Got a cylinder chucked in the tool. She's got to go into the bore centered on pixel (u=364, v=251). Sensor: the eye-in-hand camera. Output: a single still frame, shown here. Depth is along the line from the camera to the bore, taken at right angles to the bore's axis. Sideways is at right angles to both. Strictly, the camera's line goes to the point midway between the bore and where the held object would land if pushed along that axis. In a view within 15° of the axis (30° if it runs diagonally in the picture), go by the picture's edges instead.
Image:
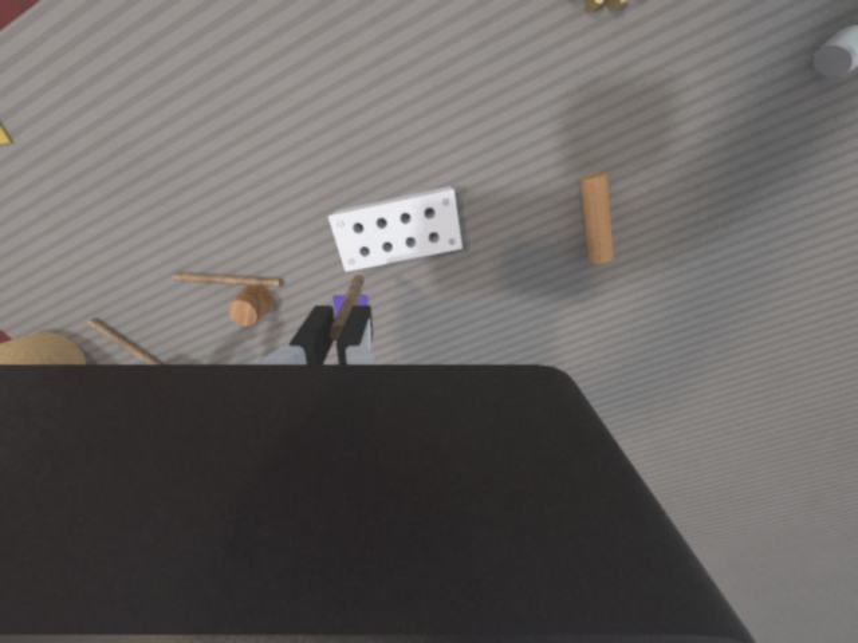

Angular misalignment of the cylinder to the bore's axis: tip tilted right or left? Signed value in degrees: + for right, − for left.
-1
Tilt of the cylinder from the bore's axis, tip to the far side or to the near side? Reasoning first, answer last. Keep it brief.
If it were straight, the cylinder would be seen about 22° from end-on
It's seen about 15° from end-on
Its rear end leans 22 - 15 = 7° to the near side, so its tip points to the far side
Answer: far side
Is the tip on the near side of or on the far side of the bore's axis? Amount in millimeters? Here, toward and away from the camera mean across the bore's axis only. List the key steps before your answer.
Tip at [358, 280], bore at [364, 251]
Gap along the axis ≈ 34.5 mm
Pushed straight in, it lands at [367, 261]
Its miss has a component of 7.1 px to the far side
Scale that way ≈ 1.57 px/mm
Offset = 7.1 / 1.57 = 4.5 mm
Answer: far side, 4.5 mm
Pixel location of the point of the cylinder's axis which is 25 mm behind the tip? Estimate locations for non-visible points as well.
[353, 293]
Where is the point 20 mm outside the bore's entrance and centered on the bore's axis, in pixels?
[359, 261]
